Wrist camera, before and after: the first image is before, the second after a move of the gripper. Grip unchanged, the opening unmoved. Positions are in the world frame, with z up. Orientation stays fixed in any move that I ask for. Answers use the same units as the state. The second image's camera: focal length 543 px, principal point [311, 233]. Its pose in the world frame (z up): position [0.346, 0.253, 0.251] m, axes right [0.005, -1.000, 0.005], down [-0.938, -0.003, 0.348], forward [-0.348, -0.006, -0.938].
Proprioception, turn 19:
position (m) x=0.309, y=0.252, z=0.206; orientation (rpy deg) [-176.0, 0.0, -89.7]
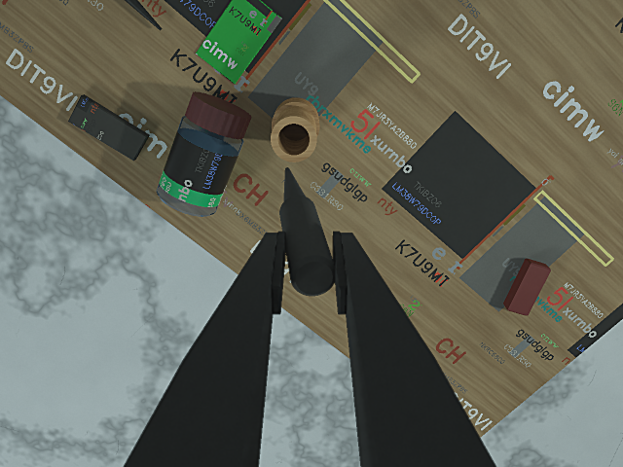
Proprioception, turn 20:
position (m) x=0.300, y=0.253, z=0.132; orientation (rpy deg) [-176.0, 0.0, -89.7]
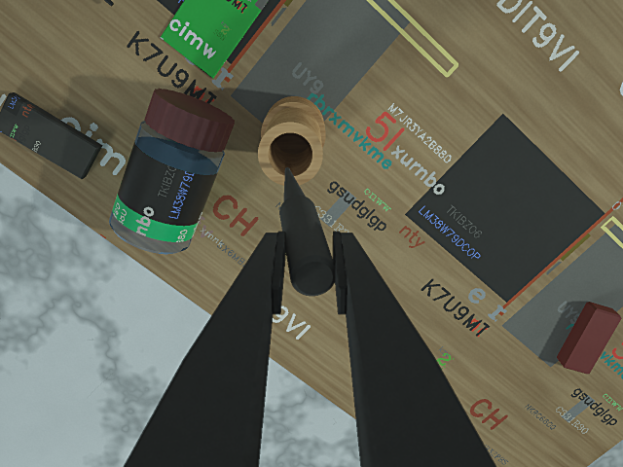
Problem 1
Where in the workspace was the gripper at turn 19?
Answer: x=0.309, y=0.252, z=0.206
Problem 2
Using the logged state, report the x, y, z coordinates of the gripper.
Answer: x=0.300, y=0.253, z=0.132
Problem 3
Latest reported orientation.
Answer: [-176.0, 0.0, -89.7]
